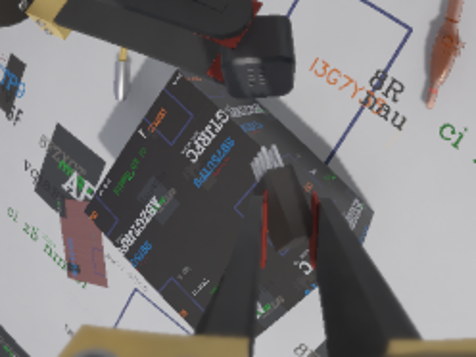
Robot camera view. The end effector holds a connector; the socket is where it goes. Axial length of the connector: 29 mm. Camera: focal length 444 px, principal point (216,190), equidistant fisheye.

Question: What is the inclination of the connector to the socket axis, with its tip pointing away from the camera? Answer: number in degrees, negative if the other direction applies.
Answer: 6
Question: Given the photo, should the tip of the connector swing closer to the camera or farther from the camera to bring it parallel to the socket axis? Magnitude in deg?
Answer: closer, 6 degrees
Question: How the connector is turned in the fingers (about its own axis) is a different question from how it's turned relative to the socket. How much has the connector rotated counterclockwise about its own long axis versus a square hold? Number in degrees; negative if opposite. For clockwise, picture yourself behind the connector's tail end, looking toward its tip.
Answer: -20
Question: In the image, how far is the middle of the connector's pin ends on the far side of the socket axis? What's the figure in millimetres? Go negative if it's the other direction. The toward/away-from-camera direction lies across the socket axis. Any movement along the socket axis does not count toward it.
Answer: 2.7
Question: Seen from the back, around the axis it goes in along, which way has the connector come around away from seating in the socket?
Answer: Clockwise
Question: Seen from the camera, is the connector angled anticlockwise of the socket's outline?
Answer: No
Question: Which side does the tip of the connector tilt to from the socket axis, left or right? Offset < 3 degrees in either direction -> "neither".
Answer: left
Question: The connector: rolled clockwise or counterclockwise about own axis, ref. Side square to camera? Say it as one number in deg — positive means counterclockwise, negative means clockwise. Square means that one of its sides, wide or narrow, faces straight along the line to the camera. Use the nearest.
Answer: -26
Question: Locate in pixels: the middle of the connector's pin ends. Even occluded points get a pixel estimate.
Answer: (262,154)
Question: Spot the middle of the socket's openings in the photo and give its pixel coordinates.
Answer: (256,76)
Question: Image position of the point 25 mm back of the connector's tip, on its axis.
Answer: (291,230)
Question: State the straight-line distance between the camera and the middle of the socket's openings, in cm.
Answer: 14.2 cm
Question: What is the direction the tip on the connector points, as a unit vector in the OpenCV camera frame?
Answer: [-0.31, -0.90, 0.30]
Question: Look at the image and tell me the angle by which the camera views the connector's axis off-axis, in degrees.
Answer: 70 degrees
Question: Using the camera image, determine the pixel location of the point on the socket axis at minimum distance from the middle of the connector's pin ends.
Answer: (261,152)
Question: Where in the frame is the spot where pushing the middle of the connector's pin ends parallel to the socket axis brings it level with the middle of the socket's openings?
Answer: (257,80)
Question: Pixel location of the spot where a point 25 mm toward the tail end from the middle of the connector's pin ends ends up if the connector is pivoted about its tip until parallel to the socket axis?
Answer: (266,236)
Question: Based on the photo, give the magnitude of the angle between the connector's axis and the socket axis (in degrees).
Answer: 18 degrees
